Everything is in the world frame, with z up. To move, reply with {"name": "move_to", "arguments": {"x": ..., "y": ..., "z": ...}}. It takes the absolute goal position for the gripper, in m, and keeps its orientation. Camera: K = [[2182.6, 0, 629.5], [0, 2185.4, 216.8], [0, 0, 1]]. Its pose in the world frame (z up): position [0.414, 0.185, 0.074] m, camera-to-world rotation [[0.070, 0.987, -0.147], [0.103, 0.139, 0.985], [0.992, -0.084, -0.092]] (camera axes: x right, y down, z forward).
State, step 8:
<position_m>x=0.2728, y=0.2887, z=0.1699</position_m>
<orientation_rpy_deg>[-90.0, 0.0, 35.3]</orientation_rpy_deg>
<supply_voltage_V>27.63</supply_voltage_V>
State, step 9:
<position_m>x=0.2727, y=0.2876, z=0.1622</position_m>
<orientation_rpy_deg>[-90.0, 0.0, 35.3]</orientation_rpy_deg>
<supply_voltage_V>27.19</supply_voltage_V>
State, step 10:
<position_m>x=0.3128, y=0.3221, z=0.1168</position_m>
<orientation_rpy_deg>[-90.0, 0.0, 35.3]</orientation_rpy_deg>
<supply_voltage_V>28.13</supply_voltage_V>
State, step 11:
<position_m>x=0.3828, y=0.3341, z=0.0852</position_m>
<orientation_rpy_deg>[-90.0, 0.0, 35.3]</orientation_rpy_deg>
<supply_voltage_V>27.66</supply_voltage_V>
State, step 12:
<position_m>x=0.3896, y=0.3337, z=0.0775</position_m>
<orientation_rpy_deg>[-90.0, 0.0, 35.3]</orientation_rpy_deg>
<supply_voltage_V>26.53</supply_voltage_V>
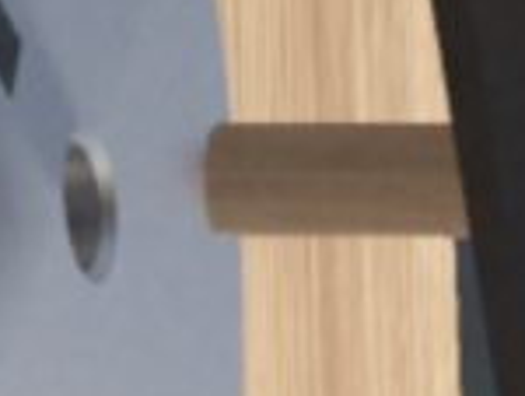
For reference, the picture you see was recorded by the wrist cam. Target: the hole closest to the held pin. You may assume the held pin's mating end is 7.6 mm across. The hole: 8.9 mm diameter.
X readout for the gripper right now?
0.3896
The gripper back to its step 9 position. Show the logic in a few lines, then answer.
Now at x=0.3896, y=0.3337, z=0.0775
Move by x=-0.1169, y=-0.0461, z=0.0847
x: 0.3896 - 0.1169 = 0.2727
y: 0.3337 - 0.0461 = 0.2876
z: 0.0775 + 0.0847 = 0.1622
Final answer: {"name": "move_to", "arguments": {"x": 0.2727, "y": 0.2876, "z": 0.1622}}
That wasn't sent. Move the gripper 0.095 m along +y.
{"name": "move_to", "arguments": {"x": 0.3896, "y": 0.4287, "z": 0.0775}}
